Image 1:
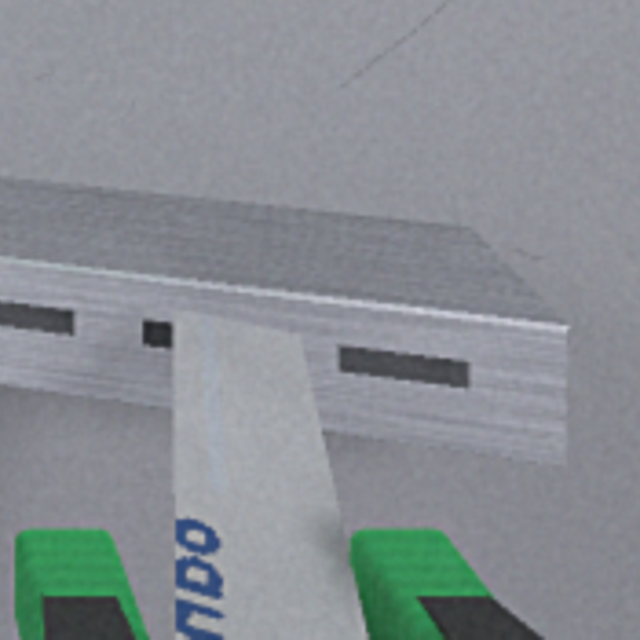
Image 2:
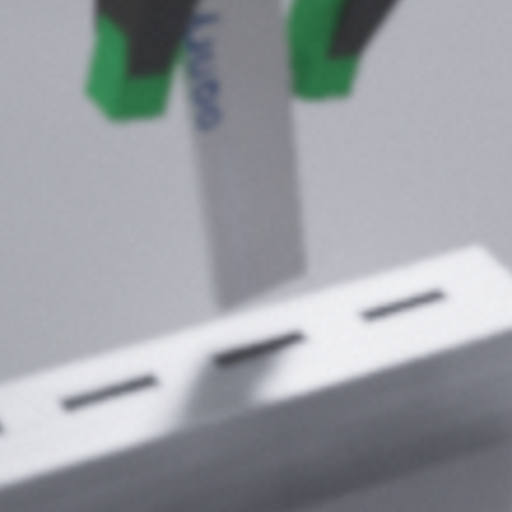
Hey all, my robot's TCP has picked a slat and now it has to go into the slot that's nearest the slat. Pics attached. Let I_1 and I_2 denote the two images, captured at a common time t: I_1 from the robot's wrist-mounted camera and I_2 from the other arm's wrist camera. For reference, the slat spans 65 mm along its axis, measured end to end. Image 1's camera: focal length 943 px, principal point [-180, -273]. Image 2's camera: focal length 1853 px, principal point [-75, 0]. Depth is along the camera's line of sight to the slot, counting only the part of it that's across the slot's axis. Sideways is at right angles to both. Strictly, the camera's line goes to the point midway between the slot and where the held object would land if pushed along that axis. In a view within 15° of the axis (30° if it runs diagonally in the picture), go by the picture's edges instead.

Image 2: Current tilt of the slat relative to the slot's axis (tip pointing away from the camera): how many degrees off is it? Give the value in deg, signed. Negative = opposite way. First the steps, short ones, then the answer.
If it were straight, the slat would be seen about 50° from end-on
It's seen about 45° from end-on
Its tail end leans 50 - 45 = 5° toward the camera, so its tip points away from the camera
Final answer: 5

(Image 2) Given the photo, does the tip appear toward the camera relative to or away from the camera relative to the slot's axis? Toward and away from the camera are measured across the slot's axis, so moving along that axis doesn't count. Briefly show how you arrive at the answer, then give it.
Image 2: tip at [260, 289], slot at [261, 347]
Image 1: tip at [235, 331], slot at [203, 340]
Let g be the gap along the axis, d the offset away from image 2's camera, and s the offset to the right in image 2
s ≈ -1.1 mm
In image 2 it looks 9.3 mm out along the axis: 0.75 g + 0.66 d = 9.3
In image 1 it looks -0.2 mm out along the axis: 0.54 g - 0.48 d + 0.69 s = -0.2
Solving: g = 6.7 mm, d = 6.4 mm
Final answer: Away

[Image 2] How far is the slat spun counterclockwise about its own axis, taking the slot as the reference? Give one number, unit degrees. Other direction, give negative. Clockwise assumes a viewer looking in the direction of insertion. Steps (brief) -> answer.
Across its tip, its midline runs from [216, 309] to [303, 269]
Matched to the slot, that would run from [216, 309] to [303, 270]
So it's rolled about 2° counterclockwise
Final answer: 2

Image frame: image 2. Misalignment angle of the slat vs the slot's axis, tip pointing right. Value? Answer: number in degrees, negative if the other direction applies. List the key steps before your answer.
Tip at [260, 289]
50 mm back along its center line: [233, 50]
If it were straight, that would be at [286, 33]
The difference has a component of 50.8 px left
At about 6.78 px/mm, that's 50.8 / 6.78 = 7.5 mm
Its tail end leans asin(7.5 / 50) = 9° that way, so its tip points right
Final answer: 9
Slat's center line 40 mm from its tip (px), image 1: [261, 562]
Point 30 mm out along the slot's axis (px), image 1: [261, 501]
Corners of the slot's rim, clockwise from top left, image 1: [142, 319], [266, 335], [265, 361], [141, 345]
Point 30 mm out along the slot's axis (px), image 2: [276, 201]
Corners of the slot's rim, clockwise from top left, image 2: [208, 353], [301, 326], [313, 341], [219, 369]
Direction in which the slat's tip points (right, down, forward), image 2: [0.18, 0.80, 0.57]
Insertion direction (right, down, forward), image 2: [0.01, 0.85, 0.52]
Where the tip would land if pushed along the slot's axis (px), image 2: [257, 320]
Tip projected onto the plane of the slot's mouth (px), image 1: [223, 302]
